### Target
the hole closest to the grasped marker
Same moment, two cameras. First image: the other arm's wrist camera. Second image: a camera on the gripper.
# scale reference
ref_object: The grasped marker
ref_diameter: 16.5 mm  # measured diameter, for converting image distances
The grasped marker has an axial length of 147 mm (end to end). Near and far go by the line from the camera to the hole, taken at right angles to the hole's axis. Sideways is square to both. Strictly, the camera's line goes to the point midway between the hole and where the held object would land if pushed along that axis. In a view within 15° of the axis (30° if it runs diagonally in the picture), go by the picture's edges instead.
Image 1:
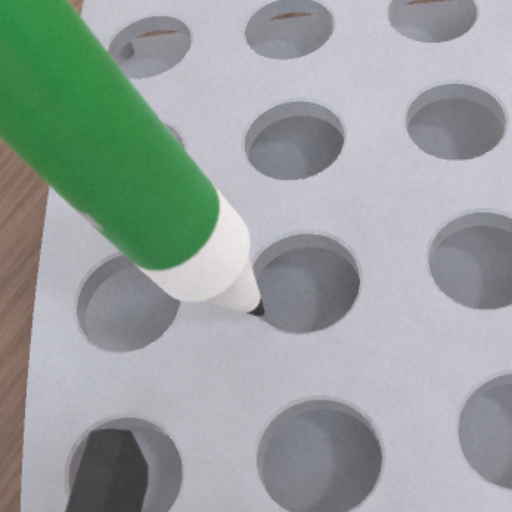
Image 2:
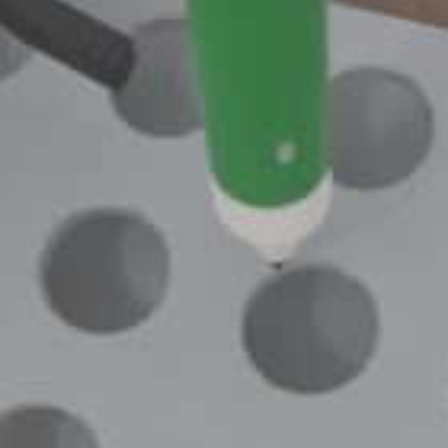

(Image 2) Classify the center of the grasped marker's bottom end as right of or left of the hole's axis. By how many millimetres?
Left, 4.7 mm
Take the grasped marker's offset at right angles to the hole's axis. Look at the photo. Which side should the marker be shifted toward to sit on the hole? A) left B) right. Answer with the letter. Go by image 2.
B
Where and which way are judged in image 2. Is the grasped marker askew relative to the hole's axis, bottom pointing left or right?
Left
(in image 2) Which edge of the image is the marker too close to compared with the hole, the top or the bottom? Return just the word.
top
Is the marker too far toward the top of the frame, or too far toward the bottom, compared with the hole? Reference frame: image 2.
Too far toward the top
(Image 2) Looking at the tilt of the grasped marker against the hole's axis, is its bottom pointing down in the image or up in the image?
Down
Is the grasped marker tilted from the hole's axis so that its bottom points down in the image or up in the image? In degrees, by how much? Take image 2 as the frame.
Down, 13°
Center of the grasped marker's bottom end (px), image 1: (260, 312)
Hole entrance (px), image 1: (302, 280)
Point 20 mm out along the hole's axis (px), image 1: (286, 220)
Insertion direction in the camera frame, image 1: [-0.01, 0.59, 0.81]
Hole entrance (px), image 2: (309, 326)
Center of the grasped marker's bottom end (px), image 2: (278, 264)
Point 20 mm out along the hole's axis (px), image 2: (301, 301)
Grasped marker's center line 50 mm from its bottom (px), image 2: (264, 90)
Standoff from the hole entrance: 2.7 mm
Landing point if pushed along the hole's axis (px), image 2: (279, 268)
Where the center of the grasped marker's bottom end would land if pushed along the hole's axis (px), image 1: (263, 319)
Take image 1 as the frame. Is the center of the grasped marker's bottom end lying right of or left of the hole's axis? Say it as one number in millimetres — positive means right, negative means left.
-9.1
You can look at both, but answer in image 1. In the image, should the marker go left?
No
